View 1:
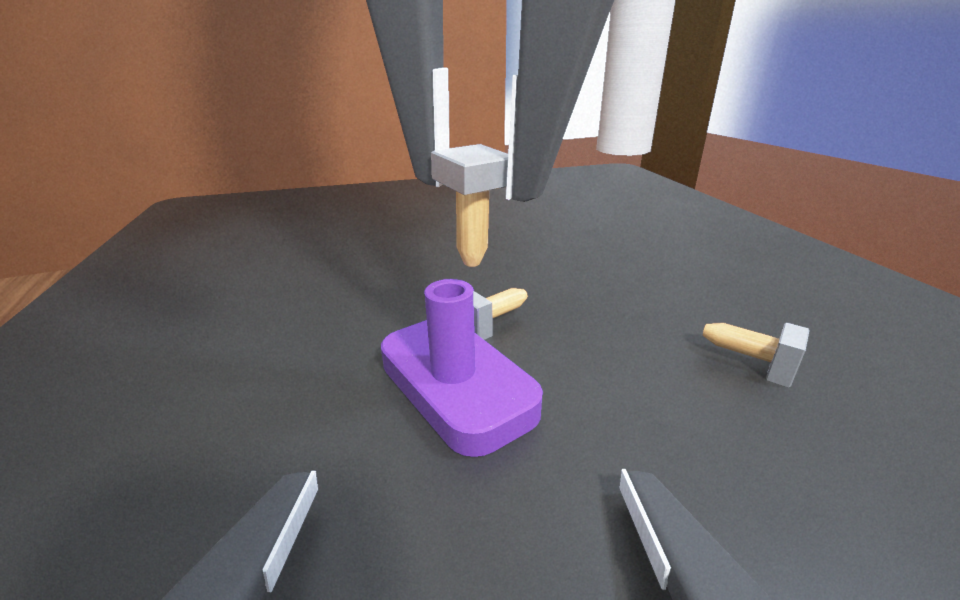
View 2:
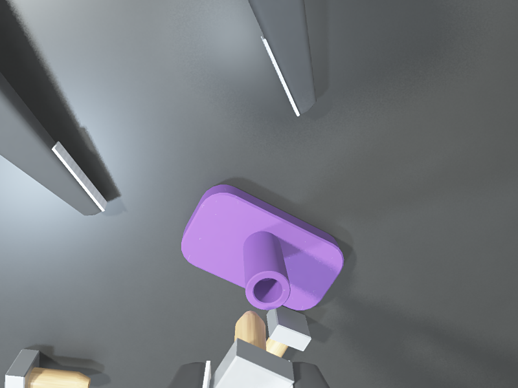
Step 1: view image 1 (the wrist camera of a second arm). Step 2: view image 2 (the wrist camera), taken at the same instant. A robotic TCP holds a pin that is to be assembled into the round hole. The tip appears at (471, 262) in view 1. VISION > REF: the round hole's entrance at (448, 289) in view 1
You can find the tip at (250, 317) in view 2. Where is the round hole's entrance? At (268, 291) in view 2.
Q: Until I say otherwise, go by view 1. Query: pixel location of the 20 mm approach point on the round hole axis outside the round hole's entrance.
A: (445, 229)
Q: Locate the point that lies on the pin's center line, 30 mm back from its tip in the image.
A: (473, 165)
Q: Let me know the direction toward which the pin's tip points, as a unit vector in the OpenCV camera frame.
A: [-0.02, 0.85, 0.52]
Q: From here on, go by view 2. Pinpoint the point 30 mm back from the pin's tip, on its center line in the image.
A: (249, 384)
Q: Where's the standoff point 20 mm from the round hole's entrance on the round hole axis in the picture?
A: (273, 328)
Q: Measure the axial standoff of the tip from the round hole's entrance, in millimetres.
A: 8.9 mm
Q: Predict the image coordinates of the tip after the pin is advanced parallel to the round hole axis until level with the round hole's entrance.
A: (249, 301)
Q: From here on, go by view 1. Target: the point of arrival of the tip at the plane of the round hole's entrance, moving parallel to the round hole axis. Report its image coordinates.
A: (472, 288)
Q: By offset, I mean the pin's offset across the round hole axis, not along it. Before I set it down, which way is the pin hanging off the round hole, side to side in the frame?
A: Right
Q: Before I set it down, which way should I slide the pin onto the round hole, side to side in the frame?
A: Left
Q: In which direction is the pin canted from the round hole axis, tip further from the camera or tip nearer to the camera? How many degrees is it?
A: further, 3 degrees
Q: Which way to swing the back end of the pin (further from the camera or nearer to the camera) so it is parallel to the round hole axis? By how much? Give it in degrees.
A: further, 3 degrees
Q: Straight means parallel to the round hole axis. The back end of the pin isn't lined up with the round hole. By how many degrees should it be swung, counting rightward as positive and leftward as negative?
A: -2°
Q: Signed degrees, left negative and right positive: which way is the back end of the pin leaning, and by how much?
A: +2°
